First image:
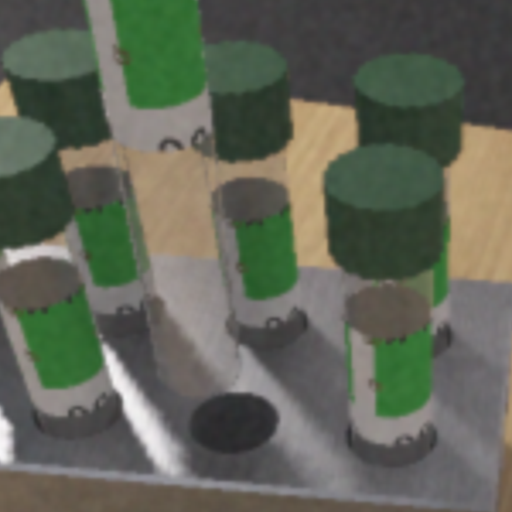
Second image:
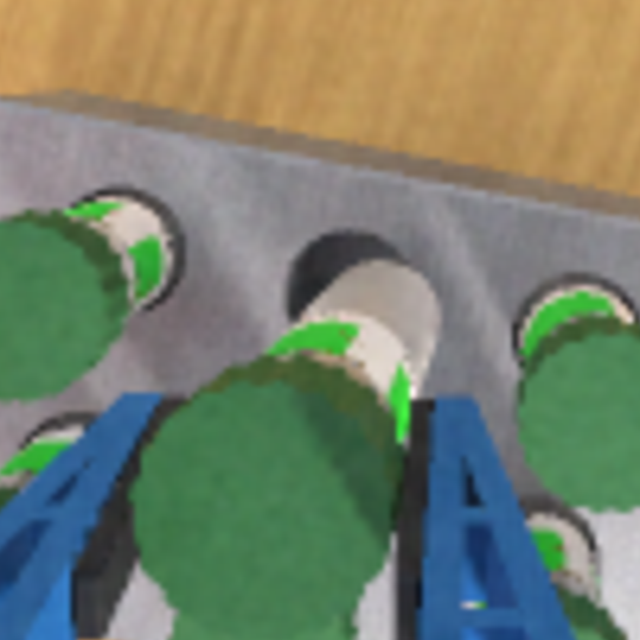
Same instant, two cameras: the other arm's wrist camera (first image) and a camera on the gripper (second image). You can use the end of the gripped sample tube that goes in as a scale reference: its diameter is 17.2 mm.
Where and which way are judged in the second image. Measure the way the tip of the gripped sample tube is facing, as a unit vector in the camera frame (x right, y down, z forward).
[0.03, -0.03, 1.00]
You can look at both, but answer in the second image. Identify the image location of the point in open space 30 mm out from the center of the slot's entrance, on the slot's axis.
[334, 325]
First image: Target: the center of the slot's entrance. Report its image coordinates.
[234, 422]
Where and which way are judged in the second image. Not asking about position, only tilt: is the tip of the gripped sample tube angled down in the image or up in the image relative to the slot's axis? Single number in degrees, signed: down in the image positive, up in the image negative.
0.7
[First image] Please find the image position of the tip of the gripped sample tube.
[201, 372]
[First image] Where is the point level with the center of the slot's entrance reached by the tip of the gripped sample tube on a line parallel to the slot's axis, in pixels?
[210, 417]
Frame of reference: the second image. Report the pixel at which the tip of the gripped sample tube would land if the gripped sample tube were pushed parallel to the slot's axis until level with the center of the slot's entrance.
[385, 306]
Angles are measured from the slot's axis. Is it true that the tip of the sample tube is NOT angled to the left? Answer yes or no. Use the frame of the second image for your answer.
yes
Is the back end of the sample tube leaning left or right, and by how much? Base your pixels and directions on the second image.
Left, 2.0°
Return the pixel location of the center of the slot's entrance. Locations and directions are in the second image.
[349, 294]
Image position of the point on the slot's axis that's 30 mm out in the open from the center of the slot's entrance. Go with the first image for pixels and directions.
[213, 309]
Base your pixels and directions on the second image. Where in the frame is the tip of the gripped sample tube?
[380, 319]
